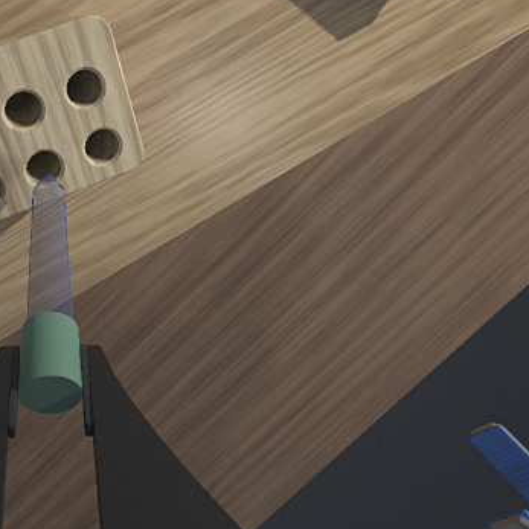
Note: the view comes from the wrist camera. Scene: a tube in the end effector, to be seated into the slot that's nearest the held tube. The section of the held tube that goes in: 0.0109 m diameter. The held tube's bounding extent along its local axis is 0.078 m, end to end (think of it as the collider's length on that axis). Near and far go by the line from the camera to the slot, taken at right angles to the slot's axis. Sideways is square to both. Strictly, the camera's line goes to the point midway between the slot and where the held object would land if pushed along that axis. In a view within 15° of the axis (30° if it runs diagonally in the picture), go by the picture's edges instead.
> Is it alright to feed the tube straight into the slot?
No. Swing the tube's back end 14° right and 9° to the near side, pivoting on its leading end. Then guide it straight in.
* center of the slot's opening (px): (44, 169)
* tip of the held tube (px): (48, 177)
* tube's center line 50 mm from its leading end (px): (49, 287)
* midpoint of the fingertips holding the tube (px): (50, 350)
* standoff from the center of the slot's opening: 9 mm
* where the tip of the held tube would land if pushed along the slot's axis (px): (44, 169)
